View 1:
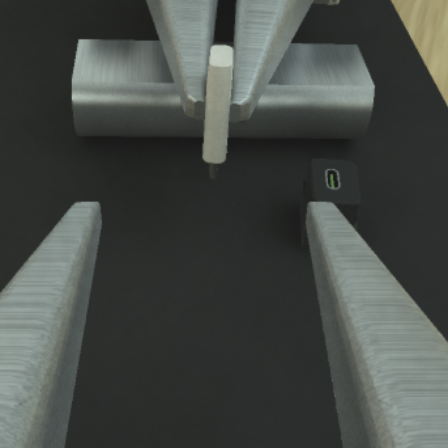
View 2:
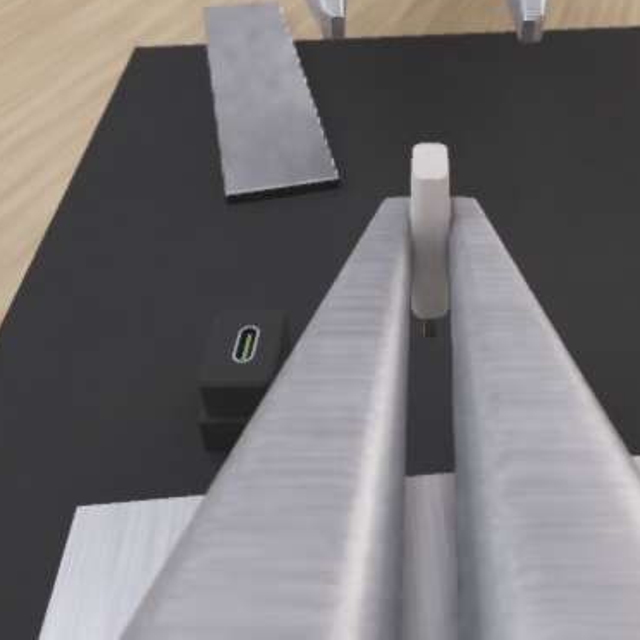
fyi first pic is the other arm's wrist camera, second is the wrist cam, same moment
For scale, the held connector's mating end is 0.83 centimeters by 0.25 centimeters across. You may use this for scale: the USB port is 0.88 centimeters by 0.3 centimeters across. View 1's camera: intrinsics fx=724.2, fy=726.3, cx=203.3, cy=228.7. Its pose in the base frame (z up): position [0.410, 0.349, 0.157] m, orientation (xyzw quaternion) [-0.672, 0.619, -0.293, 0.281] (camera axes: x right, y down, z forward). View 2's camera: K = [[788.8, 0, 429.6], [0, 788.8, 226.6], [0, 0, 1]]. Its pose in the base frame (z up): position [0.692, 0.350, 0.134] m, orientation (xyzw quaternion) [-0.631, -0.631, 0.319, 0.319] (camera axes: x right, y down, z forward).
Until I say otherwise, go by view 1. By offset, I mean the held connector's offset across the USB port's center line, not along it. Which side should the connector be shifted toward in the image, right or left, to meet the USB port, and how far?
Right, 35.1 mm
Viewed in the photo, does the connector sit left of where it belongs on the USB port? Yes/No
Yes
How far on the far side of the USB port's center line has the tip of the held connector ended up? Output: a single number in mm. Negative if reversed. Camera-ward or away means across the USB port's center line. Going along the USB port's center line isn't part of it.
-6.4
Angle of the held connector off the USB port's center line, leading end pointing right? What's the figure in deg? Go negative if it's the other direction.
0
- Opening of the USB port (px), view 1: (332, 179)
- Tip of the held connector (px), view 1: (213, 170)
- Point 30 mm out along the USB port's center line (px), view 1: (350, 91)
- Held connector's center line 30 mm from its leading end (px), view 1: (219, 80)
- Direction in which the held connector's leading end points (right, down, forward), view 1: [-0.05, 0.74, 0.67]
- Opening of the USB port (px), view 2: (246, 343)
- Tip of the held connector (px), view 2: (430, 324)
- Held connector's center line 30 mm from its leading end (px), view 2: (430, 196)
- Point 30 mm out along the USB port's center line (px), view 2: (222, 217)
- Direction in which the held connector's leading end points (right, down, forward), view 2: [0.00, 0.81, 0.59]
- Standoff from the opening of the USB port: 2.2 mm
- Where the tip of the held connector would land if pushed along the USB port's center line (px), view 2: (430, 332)
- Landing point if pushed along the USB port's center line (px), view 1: (213, 176)
